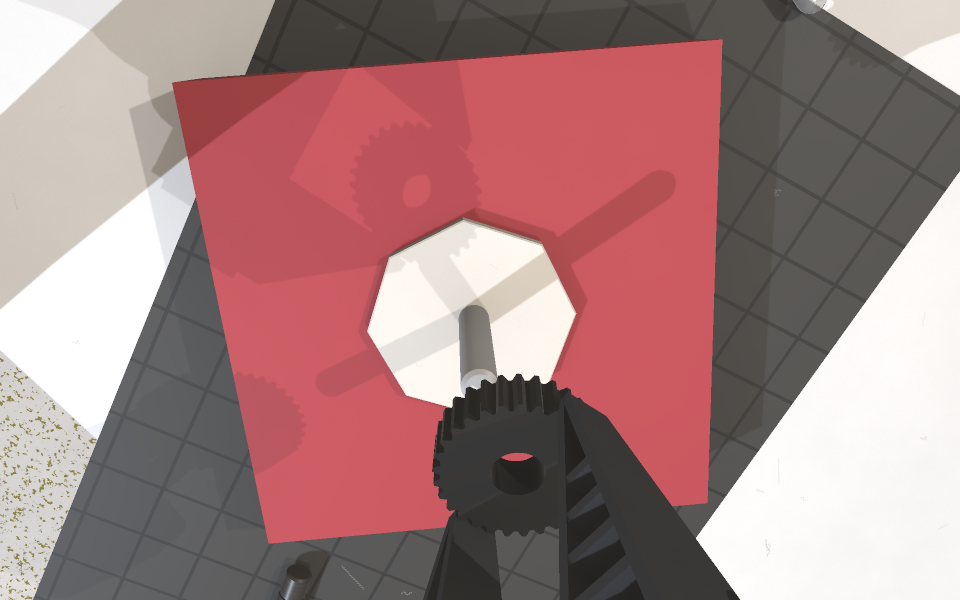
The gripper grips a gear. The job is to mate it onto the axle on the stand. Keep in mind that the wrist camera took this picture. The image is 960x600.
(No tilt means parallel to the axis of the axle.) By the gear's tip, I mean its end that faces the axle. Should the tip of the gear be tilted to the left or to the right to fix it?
The tip should be tilted to the left.
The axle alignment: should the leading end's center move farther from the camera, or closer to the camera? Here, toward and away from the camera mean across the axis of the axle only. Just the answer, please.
farther
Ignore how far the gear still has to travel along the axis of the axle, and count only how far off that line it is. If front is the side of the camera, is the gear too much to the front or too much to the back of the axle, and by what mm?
Too much to the front, 4.3 mm.
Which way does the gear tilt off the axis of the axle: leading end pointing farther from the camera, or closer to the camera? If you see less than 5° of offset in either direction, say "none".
closer
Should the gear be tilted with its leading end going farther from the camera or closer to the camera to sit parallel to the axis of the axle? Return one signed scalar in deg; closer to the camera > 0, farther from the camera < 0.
-8
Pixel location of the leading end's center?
(516, 440)
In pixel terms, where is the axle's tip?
(479, 388)
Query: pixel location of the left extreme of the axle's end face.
(465, 389)
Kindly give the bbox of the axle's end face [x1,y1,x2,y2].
[465, 374, 494, 401]
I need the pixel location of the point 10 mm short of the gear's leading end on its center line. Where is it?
(517, 468)
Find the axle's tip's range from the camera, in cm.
22.3 cm
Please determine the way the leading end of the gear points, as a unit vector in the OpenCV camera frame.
[0.00, -0.48, 0.88]
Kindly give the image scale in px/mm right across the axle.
3.3
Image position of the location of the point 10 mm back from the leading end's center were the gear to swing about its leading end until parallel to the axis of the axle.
(519, 462)
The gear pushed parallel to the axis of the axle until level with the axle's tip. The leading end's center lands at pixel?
(504, 371)
